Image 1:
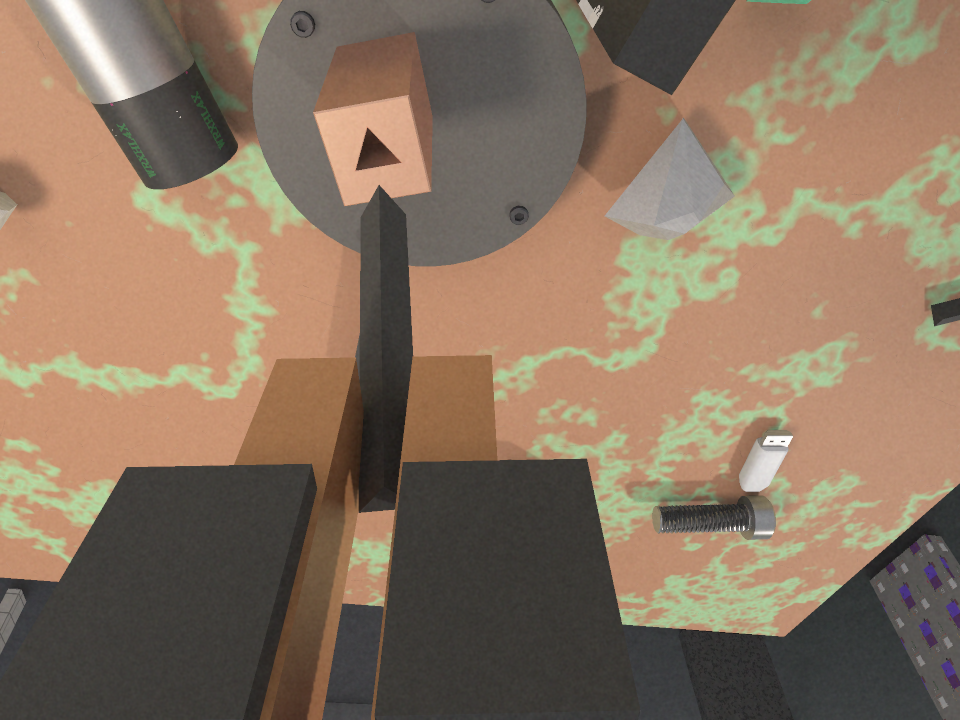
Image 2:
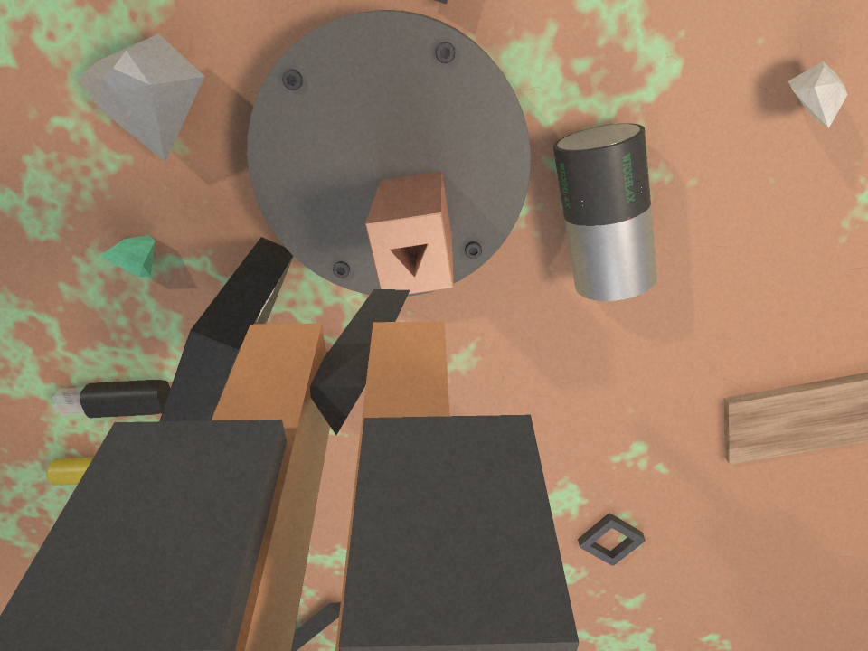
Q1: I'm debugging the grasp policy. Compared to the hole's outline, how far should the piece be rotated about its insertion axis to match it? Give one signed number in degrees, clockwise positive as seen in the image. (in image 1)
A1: -9°

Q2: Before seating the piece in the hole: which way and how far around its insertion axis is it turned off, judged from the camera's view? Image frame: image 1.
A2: clockwise 9°

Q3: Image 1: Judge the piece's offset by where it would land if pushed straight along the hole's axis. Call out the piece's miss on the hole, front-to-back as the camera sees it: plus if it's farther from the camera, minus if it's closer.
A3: -1.9 mm

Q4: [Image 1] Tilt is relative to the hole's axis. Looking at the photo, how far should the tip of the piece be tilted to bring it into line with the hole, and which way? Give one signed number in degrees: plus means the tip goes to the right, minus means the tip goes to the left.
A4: 6°

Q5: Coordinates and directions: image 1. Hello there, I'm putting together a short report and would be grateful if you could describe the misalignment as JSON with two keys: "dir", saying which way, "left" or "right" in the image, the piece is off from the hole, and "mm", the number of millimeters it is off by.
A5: {"dir": "right", "mm": 3.3}

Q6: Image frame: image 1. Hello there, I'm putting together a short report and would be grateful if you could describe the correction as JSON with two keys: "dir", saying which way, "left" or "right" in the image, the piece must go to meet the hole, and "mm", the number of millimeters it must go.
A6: {"dir": "left", "mm": 3.3}

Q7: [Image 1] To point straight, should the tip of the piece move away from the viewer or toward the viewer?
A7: away

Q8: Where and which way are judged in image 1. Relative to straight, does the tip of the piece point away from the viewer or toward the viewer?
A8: toward

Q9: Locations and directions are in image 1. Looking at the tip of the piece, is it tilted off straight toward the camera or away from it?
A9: Toward
